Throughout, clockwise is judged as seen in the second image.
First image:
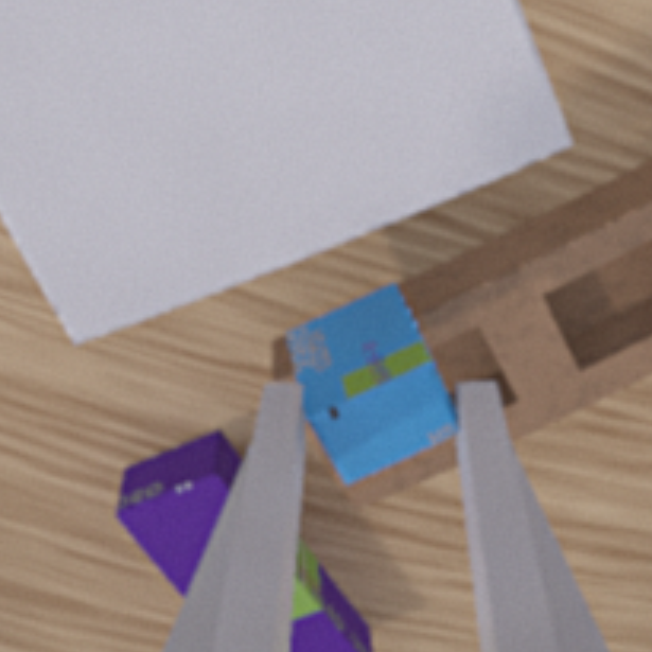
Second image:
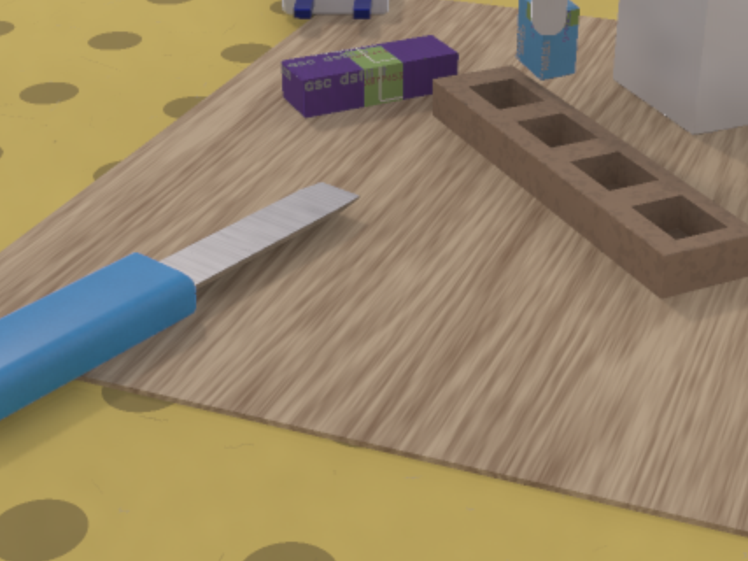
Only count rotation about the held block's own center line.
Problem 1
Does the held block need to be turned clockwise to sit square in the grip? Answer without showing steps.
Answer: yes
